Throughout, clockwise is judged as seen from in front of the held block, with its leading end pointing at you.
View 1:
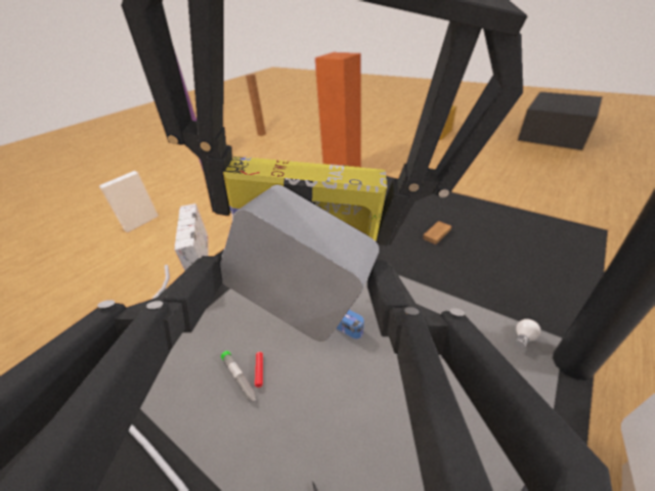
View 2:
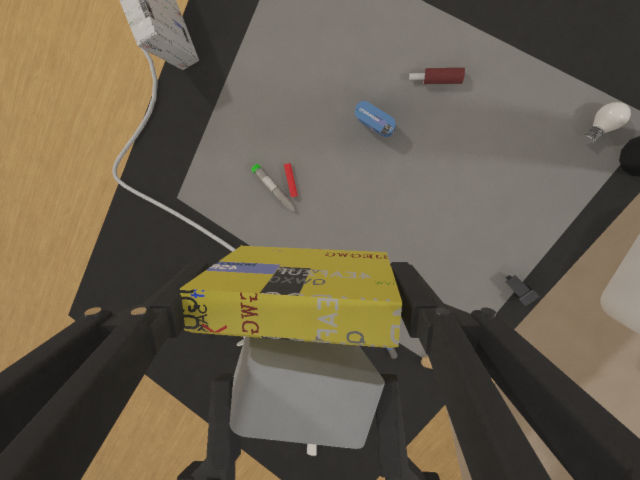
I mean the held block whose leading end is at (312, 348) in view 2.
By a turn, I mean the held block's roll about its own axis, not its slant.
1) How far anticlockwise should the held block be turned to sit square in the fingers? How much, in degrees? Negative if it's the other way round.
-22

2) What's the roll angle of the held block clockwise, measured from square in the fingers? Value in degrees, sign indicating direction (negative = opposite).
-22
